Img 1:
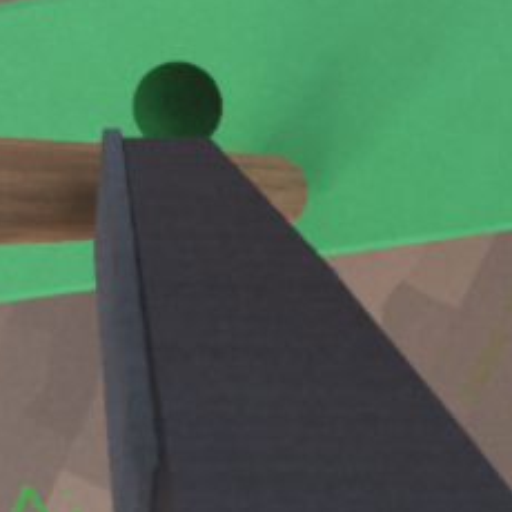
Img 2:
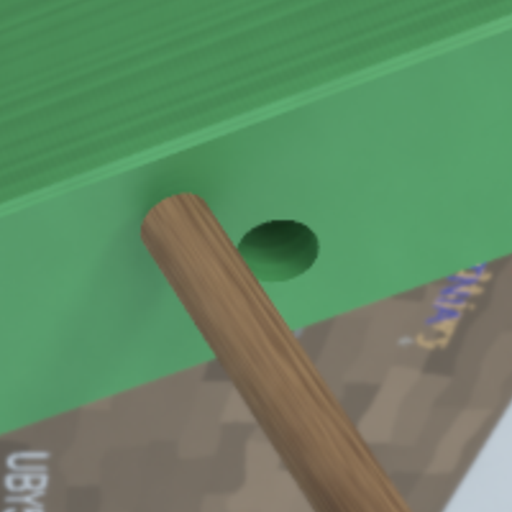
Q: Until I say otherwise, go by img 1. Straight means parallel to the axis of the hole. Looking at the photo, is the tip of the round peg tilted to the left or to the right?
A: To the right.
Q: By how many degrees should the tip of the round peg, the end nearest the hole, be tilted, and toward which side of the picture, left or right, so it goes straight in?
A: 17° to the left
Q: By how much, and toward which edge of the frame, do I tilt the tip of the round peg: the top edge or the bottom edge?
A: 7° toward the top edge
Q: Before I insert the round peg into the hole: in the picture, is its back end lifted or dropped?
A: Lifted
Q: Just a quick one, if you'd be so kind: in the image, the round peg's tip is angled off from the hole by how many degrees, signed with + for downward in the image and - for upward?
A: +7°
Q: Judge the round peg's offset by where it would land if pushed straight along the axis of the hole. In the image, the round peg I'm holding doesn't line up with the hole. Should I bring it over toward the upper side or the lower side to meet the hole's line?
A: upper
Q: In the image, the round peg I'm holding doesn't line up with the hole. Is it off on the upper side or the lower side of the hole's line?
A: lower
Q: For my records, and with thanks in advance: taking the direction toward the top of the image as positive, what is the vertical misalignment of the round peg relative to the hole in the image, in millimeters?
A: -7.5 mm
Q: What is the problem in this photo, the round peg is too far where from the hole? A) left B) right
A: B
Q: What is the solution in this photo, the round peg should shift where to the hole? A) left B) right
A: A
